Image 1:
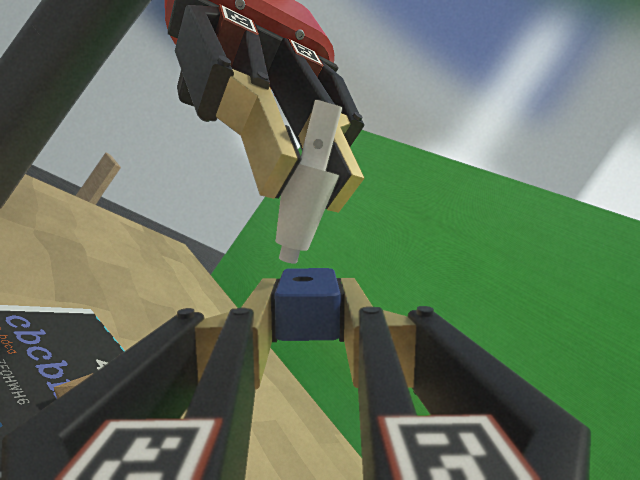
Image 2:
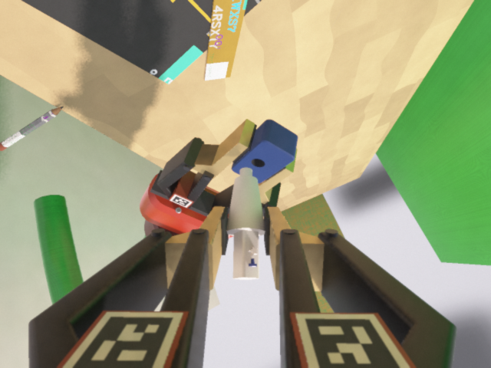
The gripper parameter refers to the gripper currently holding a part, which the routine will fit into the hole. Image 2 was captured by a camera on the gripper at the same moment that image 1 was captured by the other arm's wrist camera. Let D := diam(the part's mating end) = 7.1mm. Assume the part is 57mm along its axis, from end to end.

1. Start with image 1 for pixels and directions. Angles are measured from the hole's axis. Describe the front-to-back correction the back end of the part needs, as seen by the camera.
Leaning away from the camera

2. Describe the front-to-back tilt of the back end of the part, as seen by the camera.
Leaning toward the camera

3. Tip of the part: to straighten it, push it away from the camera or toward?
Toward

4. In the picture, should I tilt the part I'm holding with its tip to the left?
No

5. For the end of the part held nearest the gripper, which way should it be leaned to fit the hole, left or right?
left

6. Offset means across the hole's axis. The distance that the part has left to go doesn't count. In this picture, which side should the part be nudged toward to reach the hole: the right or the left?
It should be nudged toward the right.

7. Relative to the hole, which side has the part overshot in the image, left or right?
Left

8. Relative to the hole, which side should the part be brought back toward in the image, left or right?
Right
